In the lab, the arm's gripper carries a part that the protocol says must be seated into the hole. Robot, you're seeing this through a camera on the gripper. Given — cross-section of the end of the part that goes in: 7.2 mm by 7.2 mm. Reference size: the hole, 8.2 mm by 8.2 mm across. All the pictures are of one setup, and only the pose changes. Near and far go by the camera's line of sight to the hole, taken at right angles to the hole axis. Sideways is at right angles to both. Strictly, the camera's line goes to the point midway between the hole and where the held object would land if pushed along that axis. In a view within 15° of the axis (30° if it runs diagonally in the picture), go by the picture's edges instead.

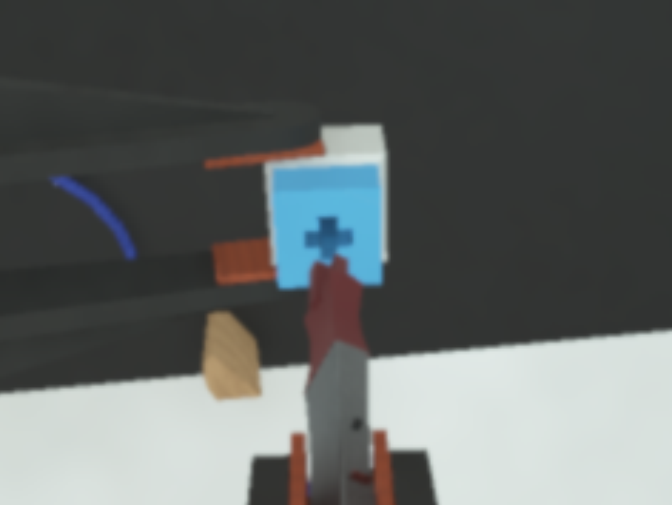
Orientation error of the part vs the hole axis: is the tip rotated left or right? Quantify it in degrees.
0°

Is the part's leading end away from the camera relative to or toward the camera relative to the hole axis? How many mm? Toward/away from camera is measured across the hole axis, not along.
0 mm

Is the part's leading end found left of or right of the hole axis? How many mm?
0 mm

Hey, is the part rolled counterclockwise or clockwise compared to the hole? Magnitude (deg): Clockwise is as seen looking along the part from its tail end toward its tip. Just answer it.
Clockwise, 28°

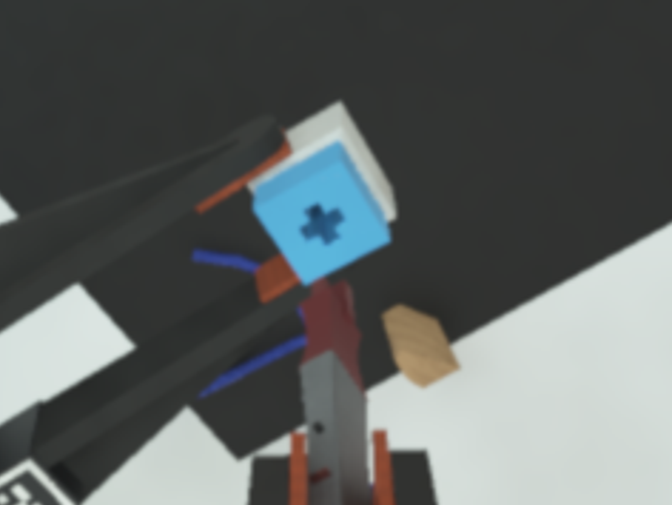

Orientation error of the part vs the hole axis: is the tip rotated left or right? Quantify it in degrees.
Left, 1°

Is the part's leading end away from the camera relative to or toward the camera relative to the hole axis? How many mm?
Away, 1 mm

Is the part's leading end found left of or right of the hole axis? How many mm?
Right, 1 mm

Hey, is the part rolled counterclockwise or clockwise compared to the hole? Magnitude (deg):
Counterclockwise, 1°

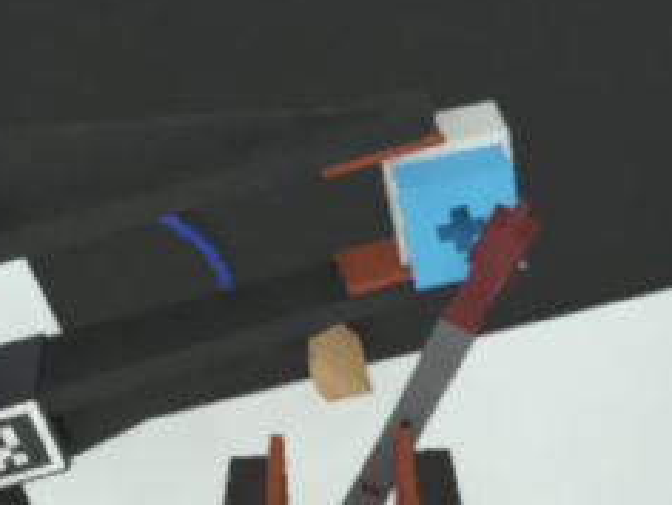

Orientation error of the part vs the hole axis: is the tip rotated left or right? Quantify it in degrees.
Right, 31°

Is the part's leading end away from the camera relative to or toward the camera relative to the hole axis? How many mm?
Toward, 5 mm

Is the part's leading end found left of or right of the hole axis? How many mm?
Right, 8 mm

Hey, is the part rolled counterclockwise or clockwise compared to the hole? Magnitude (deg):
Clockwise, 28°

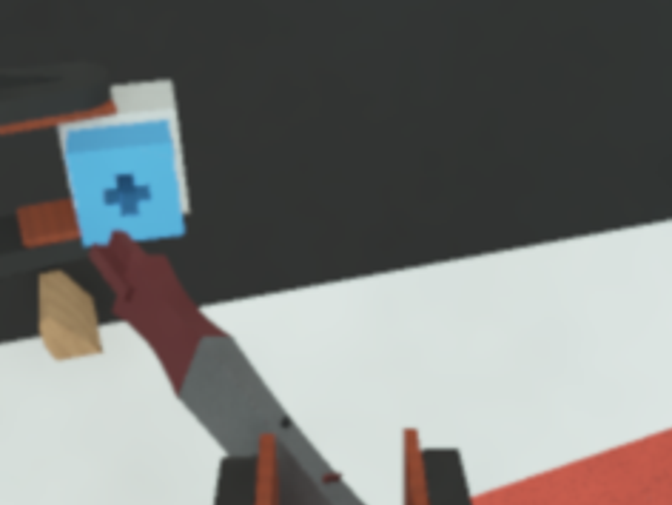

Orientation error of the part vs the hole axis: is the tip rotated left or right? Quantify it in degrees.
Left, 23°

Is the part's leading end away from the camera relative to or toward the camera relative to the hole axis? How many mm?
Toward, 7 mm

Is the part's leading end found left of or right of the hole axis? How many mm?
Left, 3 mm

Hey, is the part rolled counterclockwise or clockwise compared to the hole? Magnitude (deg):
Clockwise, 25°

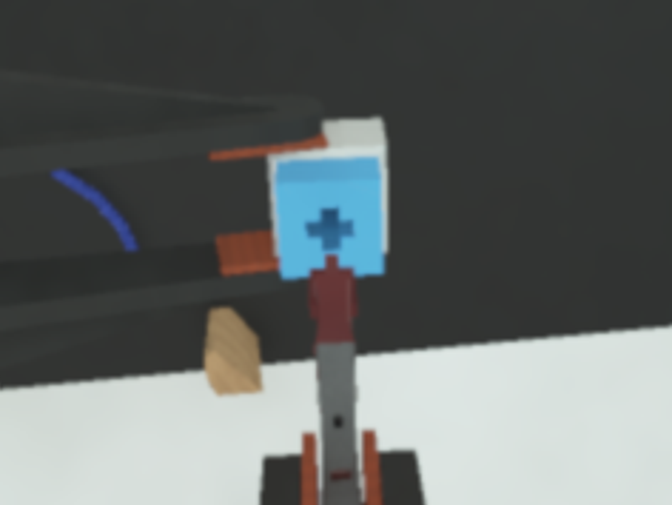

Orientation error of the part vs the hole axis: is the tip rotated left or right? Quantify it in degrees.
0°

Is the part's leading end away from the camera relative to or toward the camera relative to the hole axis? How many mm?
0 mm

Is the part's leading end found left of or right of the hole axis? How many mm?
0 mm

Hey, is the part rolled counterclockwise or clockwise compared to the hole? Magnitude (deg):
0°

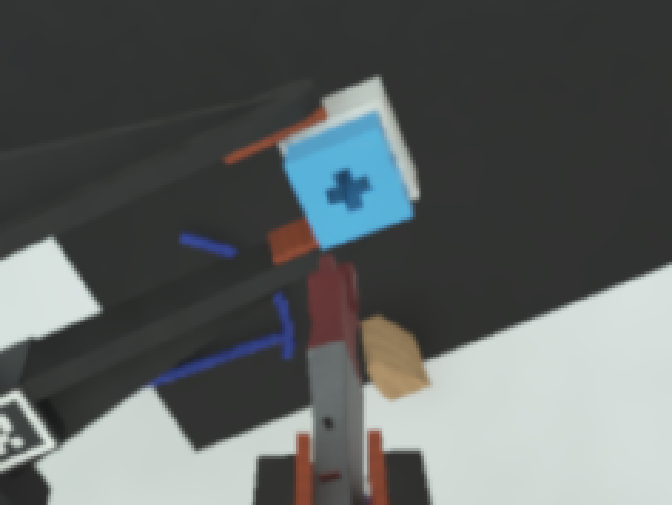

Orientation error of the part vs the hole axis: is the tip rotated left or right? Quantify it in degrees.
Left, 2°

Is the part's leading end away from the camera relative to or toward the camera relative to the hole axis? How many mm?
Away, 3 mm

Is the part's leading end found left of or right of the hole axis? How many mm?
Left, 3 mm

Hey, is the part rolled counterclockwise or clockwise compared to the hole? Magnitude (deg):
Clockwise, 5°

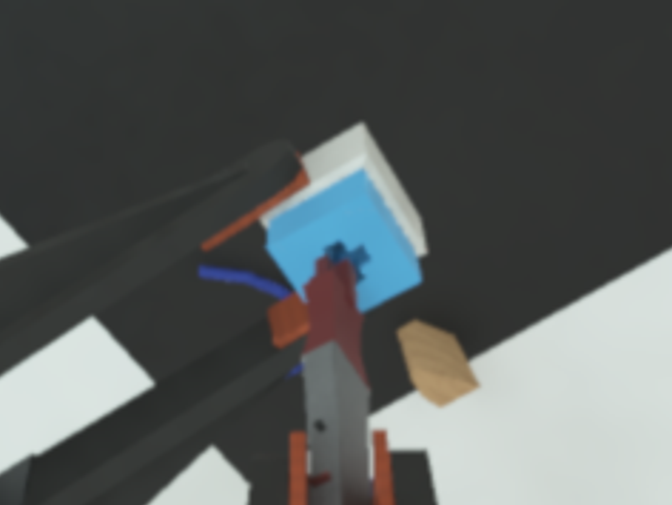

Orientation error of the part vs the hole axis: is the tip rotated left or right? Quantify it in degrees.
0°

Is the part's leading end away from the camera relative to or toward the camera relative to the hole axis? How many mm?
Away, 1 mm

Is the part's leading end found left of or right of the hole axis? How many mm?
Left, 2 mm

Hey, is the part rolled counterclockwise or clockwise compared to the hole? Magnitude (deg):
Clockwise, 1°
